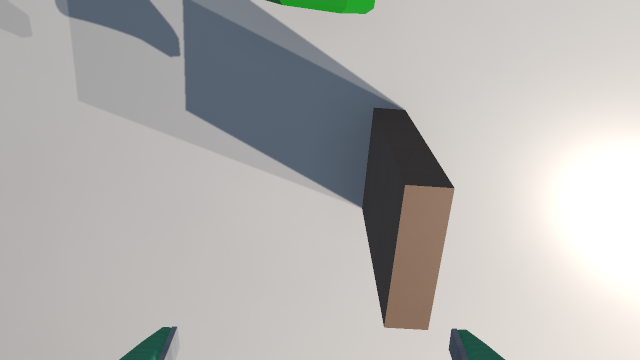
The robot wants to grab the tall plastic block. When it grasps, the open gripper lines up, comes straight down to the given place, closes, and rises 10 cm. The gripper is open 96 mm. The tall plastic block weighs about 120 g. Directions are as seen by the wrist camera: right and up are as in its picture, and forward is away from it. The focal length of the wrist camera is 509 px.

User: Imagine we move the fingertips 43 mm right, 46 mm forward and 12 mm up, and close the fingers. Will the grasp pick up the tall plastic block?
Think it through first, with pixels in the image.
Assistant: Open fingertips: (303, 276) and (519, 278)
Their height above the table: 95 mm
Way in: clear.
The fingers overlap it by 20 mm from their tips.
Width at the pads: 19 mm
Once gripped, the pads press on it head-on.
Weight: about 120 g
Center of mass: (396, 200), 21 mm horizontally from the middle of where it's gripped
The pads can hold that.
Answer: Yes

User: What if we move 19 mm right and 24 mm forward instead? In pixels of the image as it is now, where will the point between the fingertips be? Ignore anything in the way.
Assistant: (361, 319)
